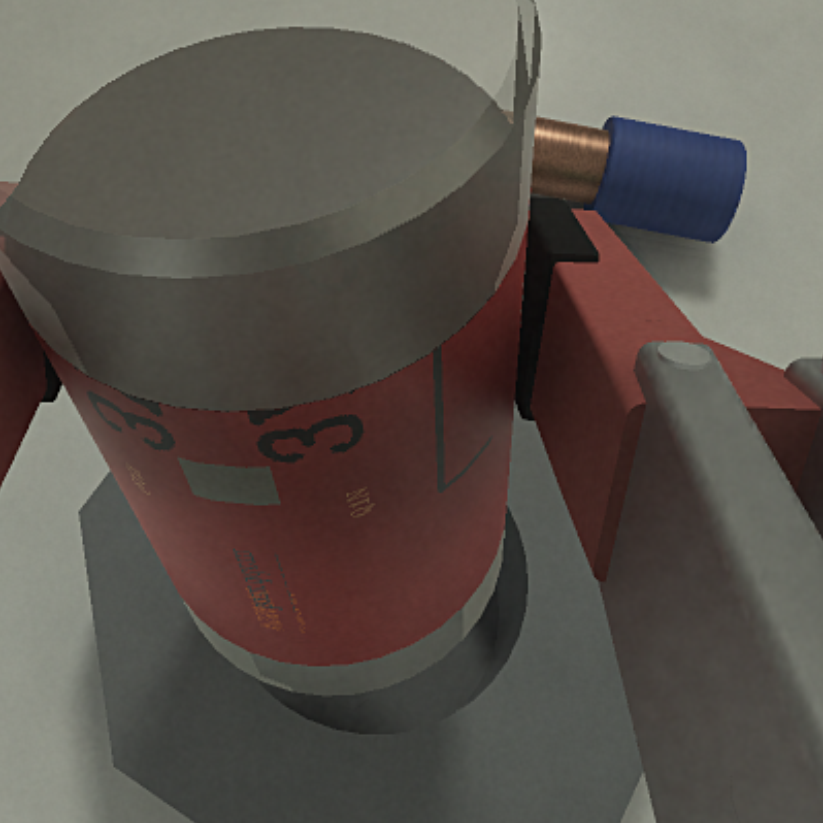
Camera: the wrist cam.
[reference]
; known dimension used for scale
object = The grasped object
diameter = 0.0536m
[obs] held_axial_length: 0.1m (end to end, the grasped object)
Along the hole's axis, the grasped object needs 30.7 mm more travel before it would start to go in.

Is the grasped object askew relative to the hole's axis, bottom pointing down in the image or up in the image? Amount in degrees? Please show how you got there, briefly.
Bottom at [339, 537]
50 mm back along its center line: [301, 360]
If it were straight, that would be at [363, 425]
The difference has a component of 67.2 px up in the image
At about 7.43 px/mm, that's 67.2 / 7.43 = 9.0 mm
Its upper end leans asin(9.0 / 50) = 10° that way, so its bottom points down in the image
=> Down, 10°
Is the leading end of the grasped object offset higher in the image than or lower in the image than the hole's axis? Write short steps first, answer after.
Bottom at [339, 537], hole at [373, 569]
Gap along the axis ≈ 30.7 mm
Pushed straight in, it lands at [329, 581]
Its miss has a component of 12.5 px down in the image
Scale that way ≈ 5.14 px/mm
Offset = 12.5 / 5.14 = 2.4 mm
=> Lower
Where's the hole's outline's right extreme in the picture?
[527, 572]
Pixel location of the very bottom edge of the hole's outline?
[375, 734]
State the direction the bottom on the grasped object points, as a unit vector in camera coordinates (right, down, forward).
[0.09, 0.58, 0.81]
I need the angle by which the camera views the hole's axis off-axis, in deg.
15°
